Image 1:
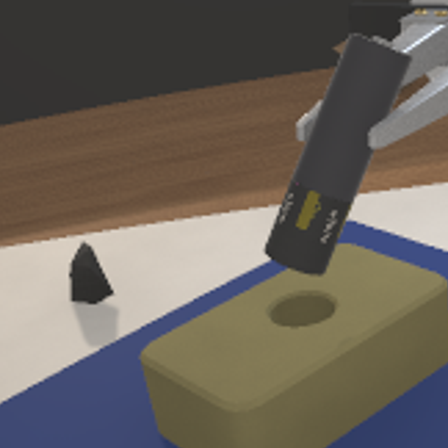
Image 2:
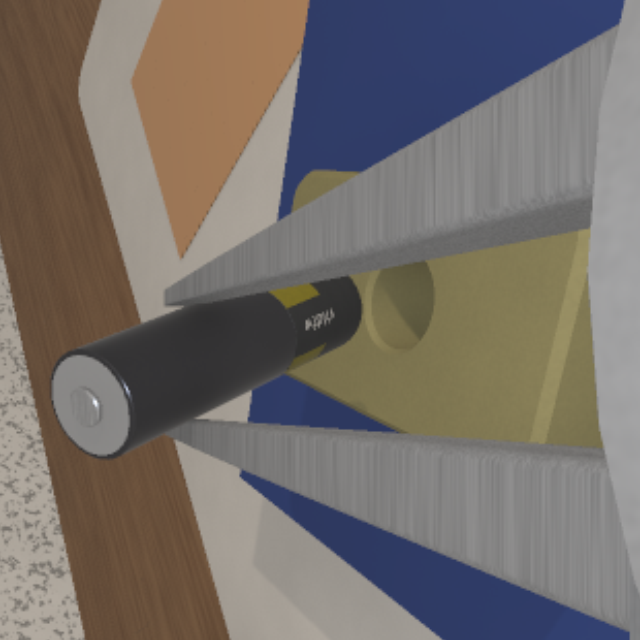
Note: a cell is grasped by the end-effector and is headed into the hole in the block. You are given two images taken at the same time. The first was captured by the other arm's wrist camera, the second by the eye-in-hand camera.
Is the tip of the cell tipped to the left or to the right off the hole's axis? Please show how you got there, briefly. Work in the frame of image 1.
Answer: Tip at x=294, y=262
50 mm back along its center line: x=361, y=95
If it were straight, that would be at x=271, y=90
The difference has a component of 89.9 px to the right
At about 3.78 px/mm, that's 89.9 / 3.78 = 23.8 mm
Its rear end leans asin(23.8 / 50) = 28° that way, so its tip points to the left
Answer: left
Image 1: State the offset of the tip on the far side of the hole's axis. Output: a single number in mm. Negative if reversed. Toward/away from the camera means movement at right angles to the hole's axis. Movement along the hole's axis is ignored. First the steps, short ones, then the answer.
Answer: Image 1: tip at x=294, y=262, hole at x=302, y=308
Image 2: tip at x=318, y=304, hole at x=397, y=301
Let g be the gap along the axis, d the offset away from image 1's camera, and s the offset to the right in image 1
s ≈ -0.5 mm
In image 1 it looks 12.9 mm out along the axis: 0.88 g + 0.48 d = 12.9
In image 2 it looks 13.9 mm out along the axis: 0.81 g - 0.45 d - 0.39 s = 13.9
Solving: g = 15.8 mm, d = -2.1 mm
Answer: -2.1
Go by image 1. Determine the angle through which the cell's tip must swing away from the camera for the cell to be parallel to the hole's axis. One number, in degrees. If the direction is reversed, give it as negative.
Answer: 11
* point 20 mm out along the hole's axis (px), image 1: x=293, y=245
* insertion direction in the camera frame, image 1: [0.05, 0.87, 0.49]
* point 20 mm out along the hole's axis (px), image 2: x=305, y=299
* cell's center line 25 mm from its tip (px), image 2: x=242, y=338
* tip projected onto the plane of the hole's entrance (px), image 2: x=390, y=306
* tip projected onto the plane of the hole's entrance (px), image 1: x=300, y=311
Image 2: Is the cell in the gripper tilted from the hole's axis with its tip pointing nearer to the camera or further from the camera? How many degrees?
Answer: further, 27°
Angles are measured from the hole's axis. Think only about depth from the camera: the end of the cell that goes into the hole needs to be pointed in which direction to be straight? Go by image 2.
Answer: Toward the camera
